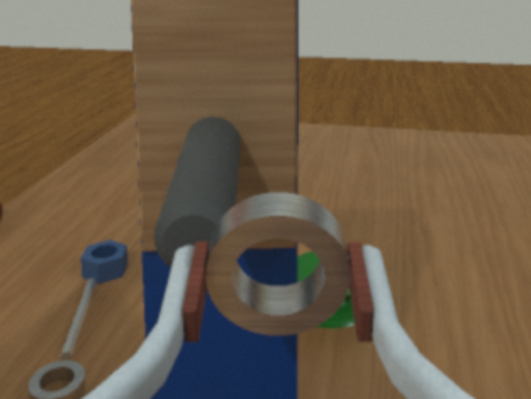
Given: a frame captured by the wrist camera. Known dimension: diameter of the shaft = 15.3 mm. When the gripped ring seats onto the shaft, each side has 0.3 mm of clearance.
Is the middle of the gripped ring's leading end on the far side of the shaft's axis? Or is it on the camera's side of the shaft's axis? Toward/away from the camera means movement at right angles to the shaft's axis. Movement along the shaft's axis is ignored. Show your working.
Leading end at (278, 250), shaft at (193, 242)
Gap along the axis ≈ 4.0 mm
Pushed straight on, it lands at (277, 239)
Its miss has a component of 7.1 px towards the camera
Scale that way ≈ 4.94 px/mm
Offset = 7.1 / 4.94 = 1.4 mm
Answer: camera's side

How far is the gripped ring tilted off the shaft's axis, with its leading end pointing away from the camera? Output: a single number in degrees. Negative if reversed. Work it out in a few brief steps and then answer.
If it were straight, the gripped ring would be seen about 30° from end-on
It's seen about 38° from end-on
Its back end leans 38 - 30 = 8° away from the camera, so its leading end points towards the camera
Answer: -8

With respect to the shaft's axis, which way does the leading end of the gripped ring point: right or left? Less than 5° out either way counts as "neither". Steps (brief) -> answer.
Leading end at (278, 250)
10 mm back along its center line: (278, 290)
If it were straight, that would be at (280, 282)
The difference has a component of 1.7 px left
At about 6.01 px/mm, that's 1.7 / 6.01 = 0.3 mm
Its back end leans asin(0.3 / 10) = 2° that way, so its leading end points right
Answer: neither

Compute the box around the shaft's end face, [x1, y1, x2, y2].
[163, 215, 222, 270]

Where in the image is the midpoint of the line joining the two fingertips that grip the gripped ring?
(278, 256)

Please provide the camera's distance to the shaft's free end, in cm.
12.0 cm
